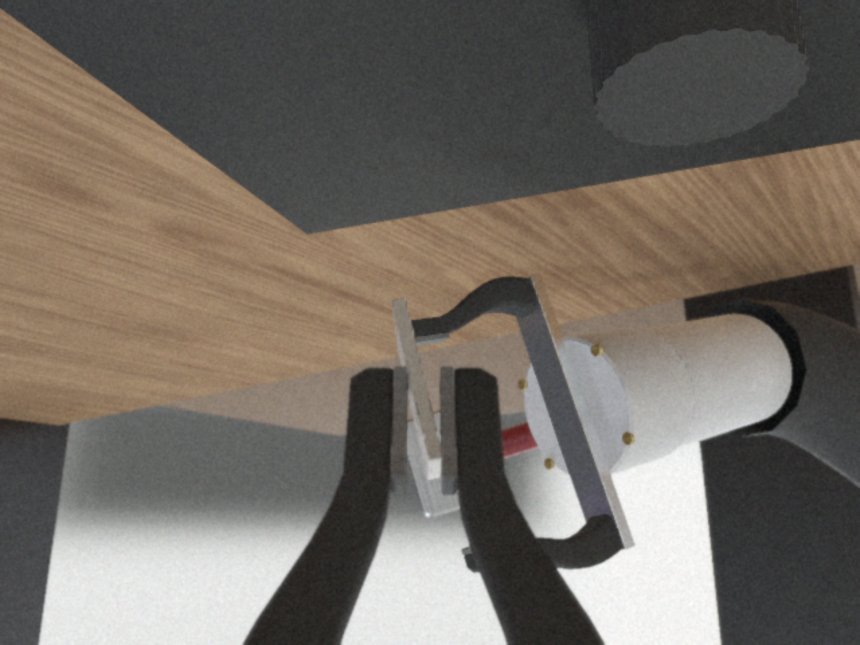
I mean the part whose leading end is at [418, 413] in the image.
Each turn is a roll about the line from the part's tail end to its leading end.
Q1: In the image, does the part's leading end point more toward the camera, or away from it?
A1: Away
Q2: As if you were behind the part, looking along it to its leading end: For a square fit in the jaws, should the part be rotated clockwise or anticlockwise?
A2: Clockwise
